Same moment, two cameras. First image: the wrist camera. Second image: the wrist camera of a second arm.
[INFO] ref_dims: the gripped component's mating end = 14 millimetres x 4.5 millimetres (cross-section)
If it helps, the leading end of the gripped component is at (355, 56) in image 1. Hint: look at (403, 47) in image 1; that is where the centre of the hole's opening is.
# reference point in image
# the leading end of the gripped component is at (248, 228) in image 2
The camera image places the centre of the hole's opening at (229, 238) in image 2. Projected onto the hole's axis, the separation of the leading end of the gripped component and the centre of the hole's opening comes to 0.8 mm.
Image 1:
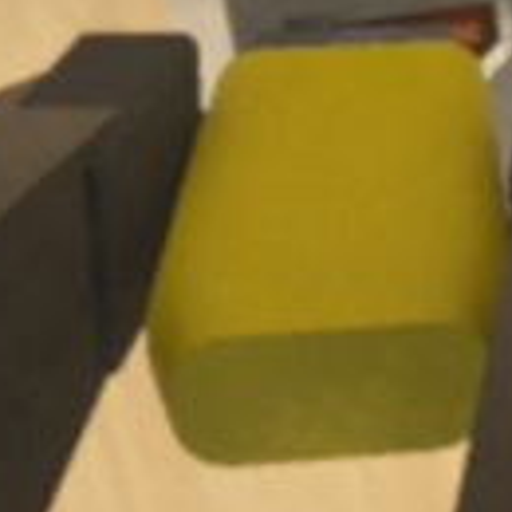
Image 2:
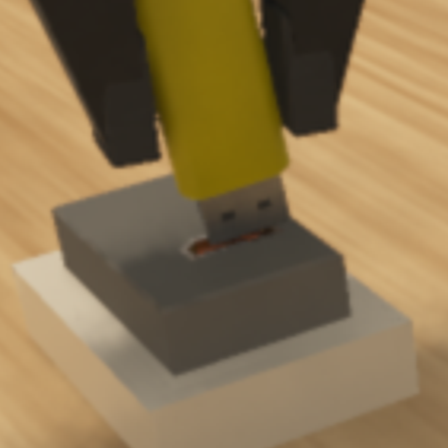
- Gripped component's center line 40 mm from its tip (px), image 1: (337, 324)
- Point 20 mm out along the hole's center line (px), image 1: (374, 160)
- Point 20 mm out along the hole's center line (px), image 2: (209, 120)
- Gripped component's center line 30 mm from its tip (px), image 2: (202, 52)
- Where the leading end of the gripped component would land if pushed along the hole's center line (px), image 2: (248, 232)
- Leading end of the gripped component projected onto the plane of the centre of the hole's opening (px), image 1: (356, 52)
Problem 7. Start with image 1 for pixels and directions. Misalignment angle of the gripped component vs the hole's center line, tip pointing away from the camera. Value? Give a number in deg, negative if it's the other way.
3
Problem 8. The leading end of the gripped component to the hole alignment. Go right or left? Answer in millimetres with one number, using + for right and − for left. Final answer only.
3
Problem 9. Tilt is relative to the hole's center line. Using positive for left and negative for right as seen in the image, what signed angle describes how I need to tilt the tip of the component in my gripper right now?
-5°
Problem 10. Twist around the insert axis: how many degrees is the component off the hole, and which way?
8°, clockwise
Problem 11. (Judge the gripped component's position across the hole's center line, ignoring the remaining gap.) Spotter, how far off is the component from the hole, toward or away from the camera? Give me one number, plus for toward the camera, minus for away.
-1 mm
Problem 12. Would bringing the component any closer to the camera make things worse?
No
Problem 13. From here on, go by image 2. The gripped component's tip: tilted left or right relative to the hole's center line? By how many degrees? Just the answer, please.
Right, 5 degrees
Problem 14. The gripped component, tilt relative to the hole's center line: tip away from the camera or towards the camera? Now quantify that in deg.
Away, 2 degrees
